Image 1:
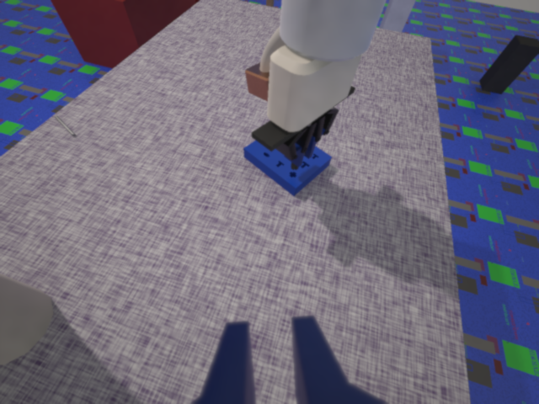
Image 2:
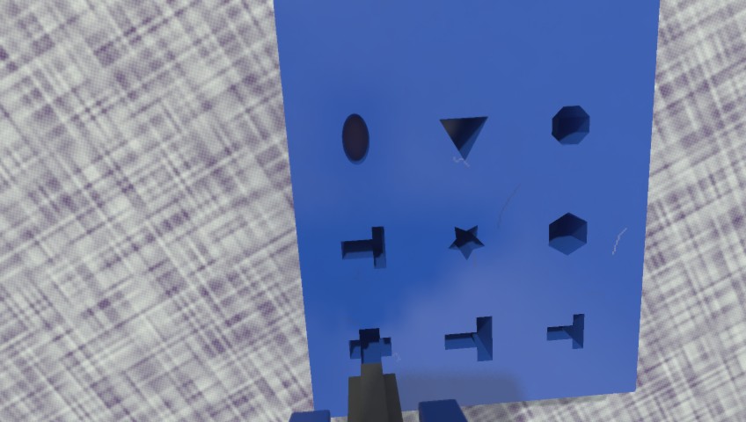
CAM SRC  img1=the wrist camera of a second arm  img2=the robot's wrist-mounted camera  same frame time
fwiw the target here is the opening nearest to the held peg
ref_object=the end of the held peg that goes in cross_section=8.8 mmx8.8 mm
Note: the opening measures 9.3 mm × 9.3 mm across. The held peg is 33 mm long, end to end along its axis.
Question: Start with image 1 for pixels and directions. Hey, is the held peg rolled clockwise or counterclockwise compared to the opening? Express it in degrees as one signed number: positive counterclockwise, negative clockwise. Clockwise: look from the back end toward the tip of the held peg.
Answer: 0
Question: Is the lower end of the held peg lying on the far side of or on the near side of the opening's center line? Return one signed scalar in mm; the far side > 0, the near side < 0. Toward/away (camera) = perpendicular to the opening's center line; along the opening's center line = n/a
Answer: 0
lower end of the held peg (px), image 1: (294, 167)
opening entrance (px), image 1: (292, 174)
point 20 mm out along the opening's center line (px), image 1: (295, 163)
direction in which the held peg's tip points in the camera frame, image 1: [-0.06, 0.55, 0.83]
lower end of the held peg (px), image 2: (372, 383)
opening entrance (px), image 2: (370, 348)
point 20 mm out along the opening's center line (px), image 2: (374, 406)
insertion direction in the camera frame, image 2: [-0.04, -0.19, 0.98]
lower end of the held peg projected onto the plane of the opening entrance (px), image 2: (370, 348)
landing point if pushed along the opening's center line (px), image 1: (292, 174)
